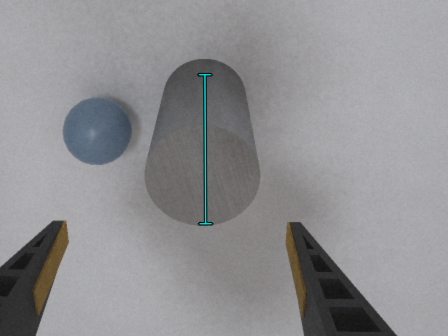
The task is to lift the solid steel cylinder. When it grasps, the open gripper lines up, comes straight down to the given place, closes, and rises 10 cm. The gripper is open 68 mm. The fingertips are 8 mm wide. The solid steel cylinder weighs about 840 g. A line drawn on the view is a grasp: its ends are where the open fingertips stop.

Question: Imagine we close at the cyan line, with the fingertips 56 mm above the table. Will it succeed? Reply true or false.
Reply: true
